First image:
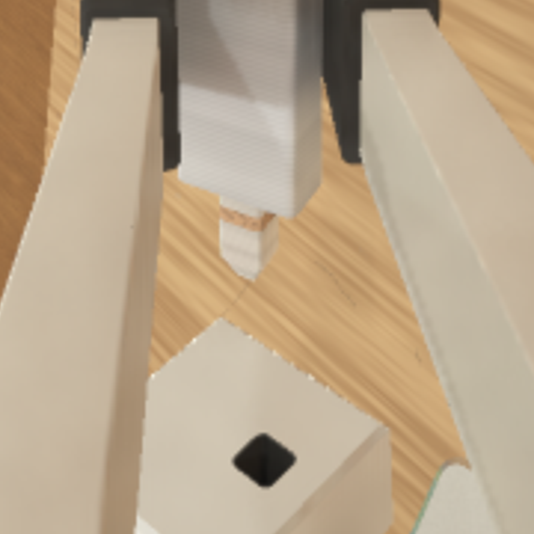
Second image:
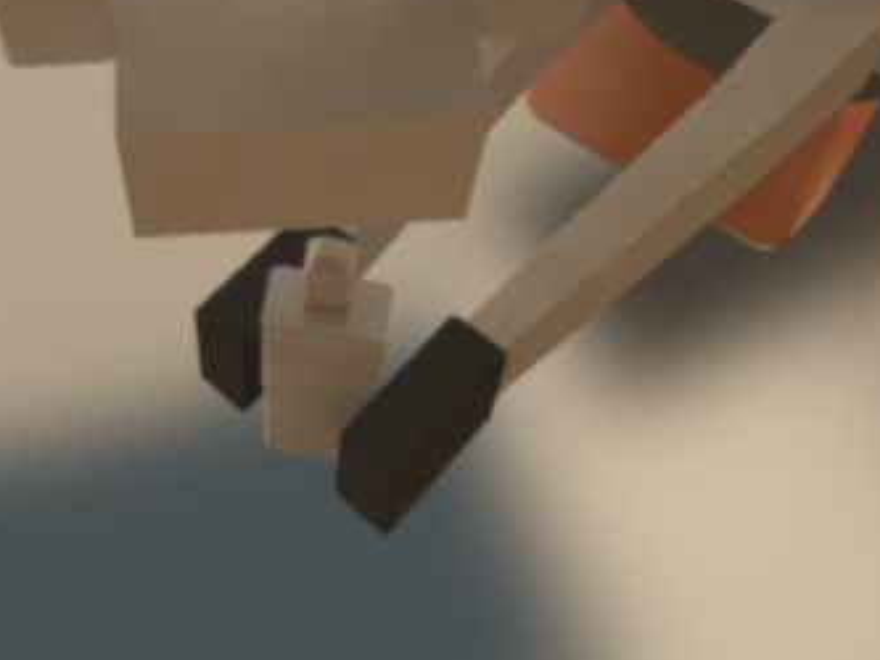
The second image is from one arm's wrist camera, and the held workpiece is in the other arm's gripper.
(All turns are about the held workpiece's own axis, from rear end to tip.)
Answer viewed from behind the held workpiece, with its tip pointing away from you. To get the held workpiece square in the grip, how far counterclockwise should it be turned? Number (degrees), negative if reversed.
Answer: 32.0

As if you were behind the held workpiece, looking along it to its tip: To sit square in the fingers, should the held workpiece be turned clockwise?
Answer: no

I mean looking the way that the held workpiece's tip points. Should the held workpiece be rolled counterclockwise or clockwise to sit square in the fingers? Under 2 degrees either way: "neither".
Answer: counterclockwise
